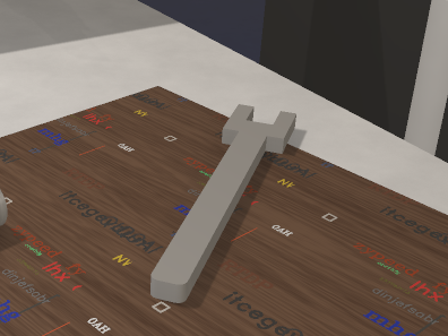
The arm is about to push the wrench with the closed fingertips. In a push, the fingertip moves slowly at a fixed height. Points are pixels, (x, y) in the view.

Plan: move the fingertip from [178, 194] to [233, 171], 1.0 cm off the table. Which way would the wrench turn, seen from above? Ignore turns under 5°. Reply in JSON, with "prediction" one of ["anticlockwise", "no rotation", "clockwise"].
{"prediction": "no rotation"}
